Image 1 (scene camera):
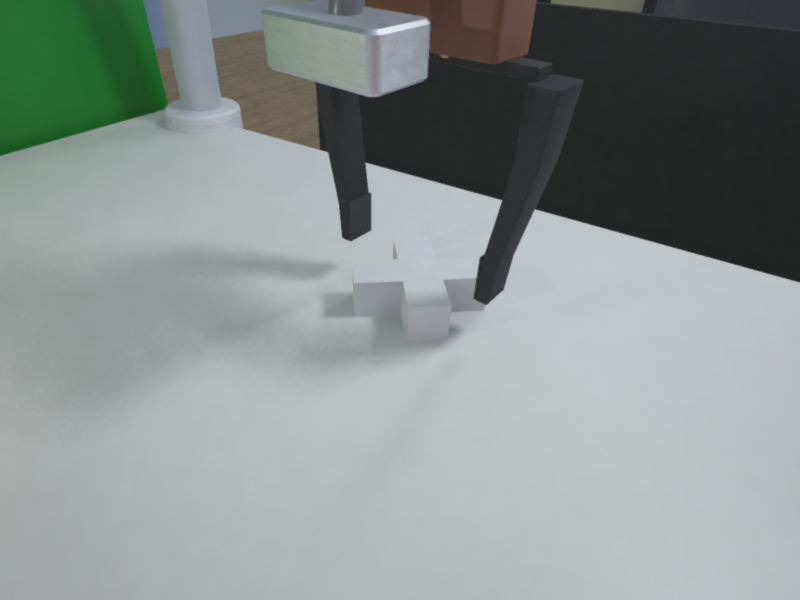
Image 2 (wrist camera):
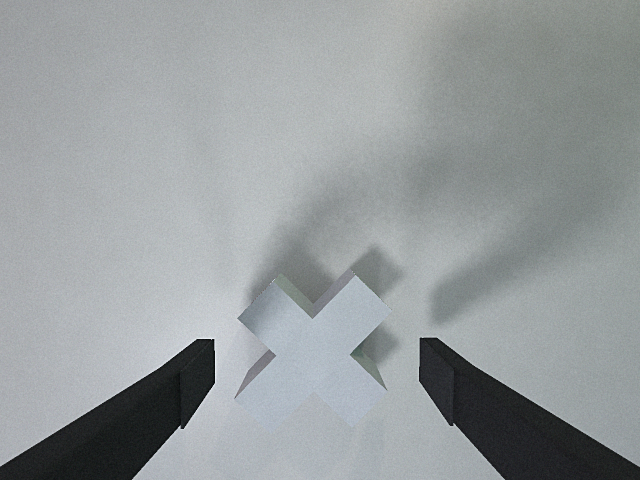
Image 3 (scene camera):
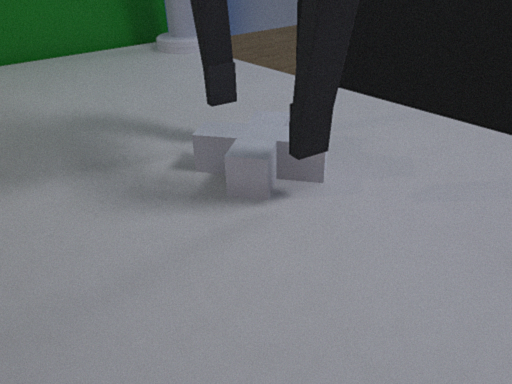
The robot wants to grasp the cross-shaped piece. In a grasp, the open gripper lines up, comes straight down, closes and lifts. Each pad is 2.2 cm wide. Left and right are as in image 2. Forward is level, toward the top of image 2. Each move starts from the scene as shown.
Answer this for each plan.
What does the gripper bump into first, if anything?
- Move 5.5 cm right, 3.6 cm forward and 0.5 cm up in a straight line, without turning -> Nothing
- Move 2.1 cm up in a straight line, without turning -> Nothing
